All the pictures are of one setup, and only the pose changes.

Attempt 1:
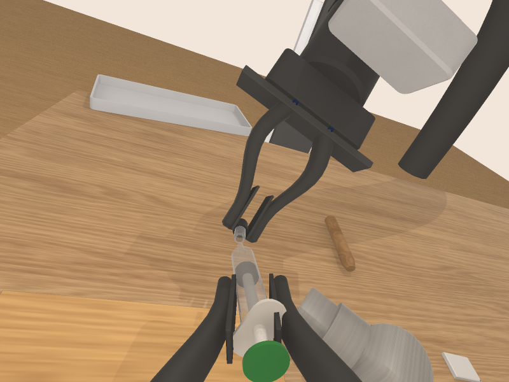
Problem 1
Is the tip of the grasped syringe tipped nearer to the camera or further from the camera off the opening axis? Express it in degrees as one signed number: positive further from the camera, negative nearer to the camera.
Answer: +1
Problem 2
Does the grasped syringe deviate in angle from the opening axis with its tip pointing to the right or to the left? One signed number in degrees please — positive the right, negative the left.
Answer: -8
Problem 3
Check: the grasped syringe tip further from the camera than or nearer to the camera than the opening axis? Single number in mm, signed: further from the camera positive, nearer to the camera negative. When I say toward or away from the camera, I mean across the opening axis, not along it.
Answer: +1
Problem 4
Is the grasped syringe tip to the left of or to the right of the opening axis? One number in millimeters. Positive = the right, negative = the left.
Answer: +1

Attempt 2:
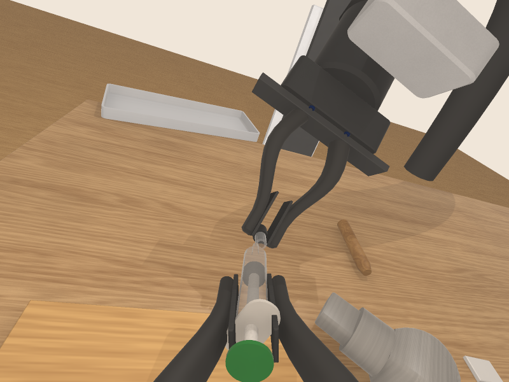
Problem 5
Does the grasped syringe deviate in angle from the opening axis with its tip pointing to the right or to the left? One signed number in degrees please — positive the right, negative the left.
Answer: +2
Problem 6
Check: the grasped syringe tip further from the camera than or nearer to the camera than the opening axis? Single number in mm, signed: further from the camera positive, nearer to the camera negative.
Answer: -2
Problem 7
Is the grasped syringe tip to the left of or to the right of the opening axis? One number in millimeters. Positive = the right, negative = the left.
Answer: -3

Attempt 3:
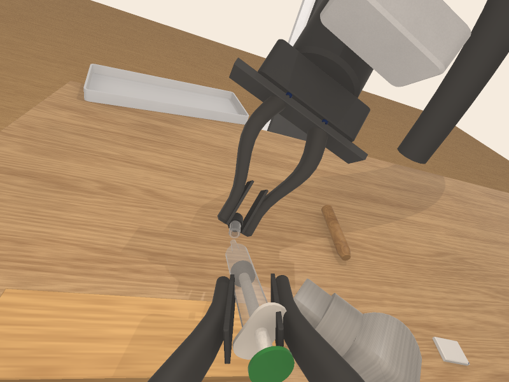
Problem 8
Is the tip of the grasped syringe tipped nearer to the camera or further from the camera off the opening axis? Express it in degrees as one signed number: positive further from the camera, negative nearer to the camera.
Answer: +2
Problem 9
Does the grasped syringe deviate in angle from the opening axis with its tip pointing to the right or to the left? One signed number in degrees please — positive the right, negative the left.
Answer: -11
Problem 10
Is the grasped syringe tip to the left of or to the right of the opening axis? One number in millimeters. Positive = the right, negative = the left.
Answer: 0

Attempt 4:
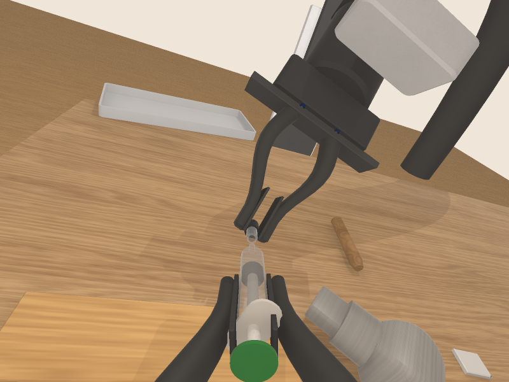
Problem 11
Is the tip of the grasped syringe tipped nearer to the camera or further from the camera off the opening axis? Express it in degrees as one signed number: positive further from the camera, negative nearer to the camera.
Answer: 0
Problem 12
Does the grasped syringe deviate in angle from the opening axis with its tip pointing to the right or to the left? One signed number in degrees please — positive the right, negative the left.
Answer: 0
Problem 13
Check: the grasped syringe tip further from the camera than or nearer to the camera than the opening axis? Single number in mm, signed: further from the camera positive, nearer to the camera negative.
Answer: 0
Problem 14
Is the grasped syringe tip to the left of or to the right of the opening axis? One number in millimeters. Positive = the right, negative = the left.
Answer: 0
